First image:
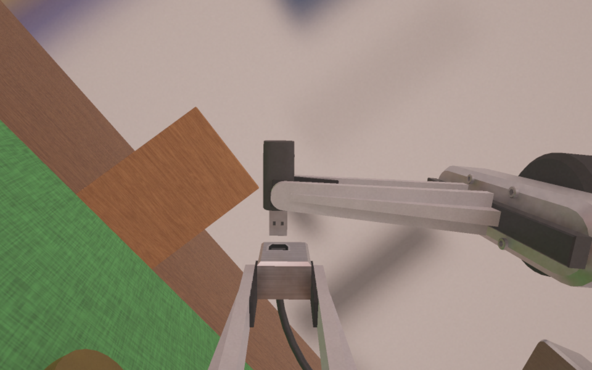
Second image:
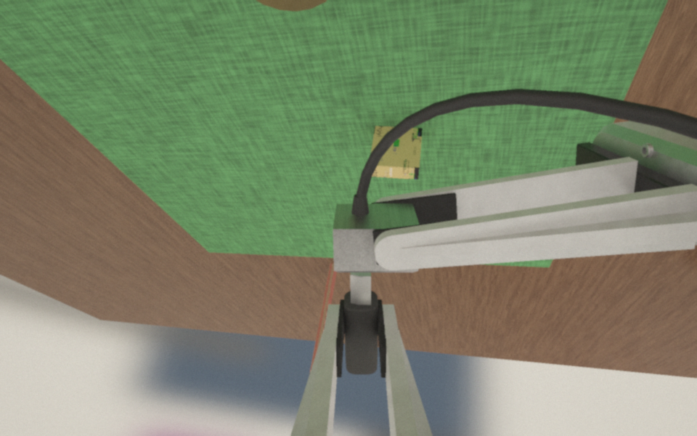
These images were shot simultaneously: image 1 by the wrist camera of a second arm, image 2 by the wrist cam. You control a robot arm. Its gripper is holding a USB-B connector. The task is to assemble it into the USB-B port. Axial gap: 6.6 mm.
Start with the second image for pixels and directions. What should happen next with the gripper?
It's lined up and straight, so guide it straight in.
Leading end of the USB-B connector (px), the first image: (278, 233)
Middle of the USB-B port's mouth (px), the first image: (278, 247)
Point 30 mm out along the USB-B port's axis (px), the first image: (279, 182)
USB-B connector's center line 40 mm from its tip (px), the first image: (279, 144)
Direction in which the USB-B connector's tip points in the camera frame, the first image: [-0.02, 0.98, 0.18]
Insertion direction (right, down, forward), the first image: [-0.02, 0.98, 0.17]
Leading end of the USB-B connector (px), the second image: (360, 270)
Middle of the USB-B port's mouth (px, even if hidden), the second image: (360, 254)
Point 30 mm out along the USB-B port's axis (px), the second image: (360, 325)
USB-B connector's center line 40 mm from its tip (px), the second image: (361, 359)
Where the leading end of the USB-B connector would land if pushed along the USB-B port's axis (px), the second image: (360, 254)
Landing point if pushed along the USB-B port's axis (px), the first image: (278, 247)
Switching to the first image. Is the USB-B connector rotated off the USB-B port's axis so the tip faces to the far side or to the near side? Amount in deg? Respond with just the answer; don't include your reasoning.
0°
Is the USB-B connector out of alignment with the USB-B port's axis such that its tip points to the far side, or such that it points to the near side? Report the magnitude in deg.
0°
